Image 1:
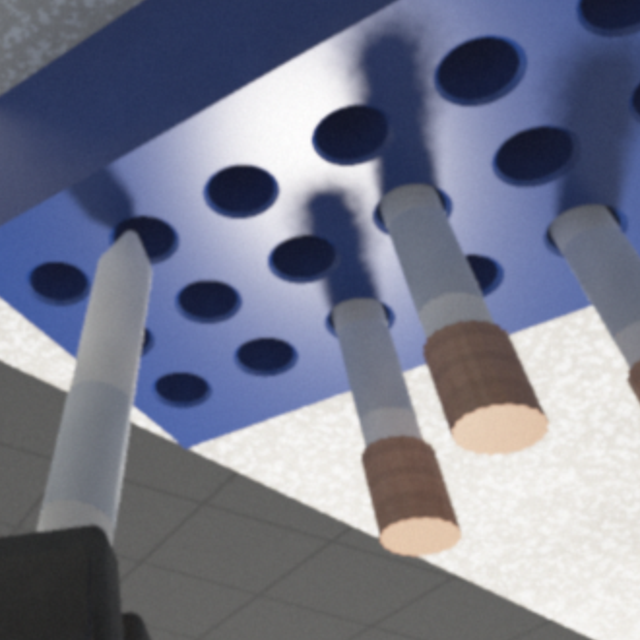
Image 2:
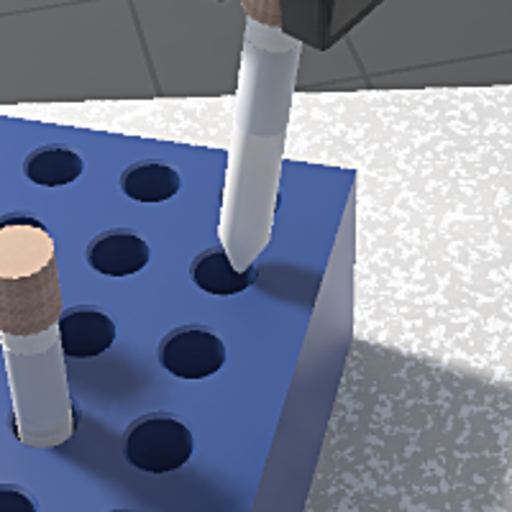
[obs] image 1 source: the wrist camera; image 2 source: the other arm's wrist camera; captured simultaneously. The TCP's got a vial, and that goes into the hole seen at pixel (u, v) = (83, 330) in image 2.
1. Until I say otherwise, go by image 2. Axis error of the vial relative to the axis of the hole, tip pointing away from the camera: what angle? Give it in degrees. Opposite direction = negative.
-1
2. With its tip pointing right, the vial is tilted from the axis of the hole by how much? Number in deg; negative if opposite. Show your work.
Tip at (239, 267)
50 mm back along its center line: (268, 71)
If it were straight, that would be at (230, 75)
The difference has a component of 38.0 px right
At about 5.46 px/mm, that's 38.0 / 5.46 = 7.0 mm
Its tail end leans asin(7.0 / 50) = 8° that way, so its tip points left
Answer: -8
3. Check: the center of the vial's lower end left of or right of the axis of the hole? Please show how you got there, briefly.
Tip at (239, 267), hole at (83, 330)
Gap along the axis ≈ 0.3 mm
Pushed straight in, it lands at (239, 269)
Its miss has a component of 160.3 px right
Scale that way ≈ 5.02 px/mm
Offset = 160.3 / 5.02 = 31.9 mm
Answer: right
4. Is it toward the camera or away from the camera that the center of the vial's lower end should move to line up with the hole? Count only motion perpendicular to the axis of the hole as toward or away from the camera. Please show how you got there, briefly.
Image 2: tip at (239, 267), hole at (83, 330)
Image 1: tip at (131, 236), hole at (303, 260)
Let g be the gap along the axis, d the offset away from image 2's camera, and s the offset to the right in image 2
s ≈ 31.9 mm
In image 2 it looks 7.9 mm out along the axis: 0.68 g + 0.73 d - 0.05 s = 7.9
In image 1 it looks -31.1 mm across the axis (right is positive): -0.74 d - 0.67 s = -31.1
Solving: g = -0.1 mm, d = 13.1 mm
Answer: toward
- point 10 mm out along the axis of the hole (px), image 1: (313, 300)
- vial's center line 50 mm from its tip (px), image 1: (87, 468)
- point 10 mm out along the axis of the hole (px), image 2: (79, 295)
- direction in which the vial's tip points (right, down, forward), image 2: [-0.08, 0.78, 0.62]
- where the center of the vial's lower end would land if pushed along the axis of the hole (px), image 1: (131, 234)
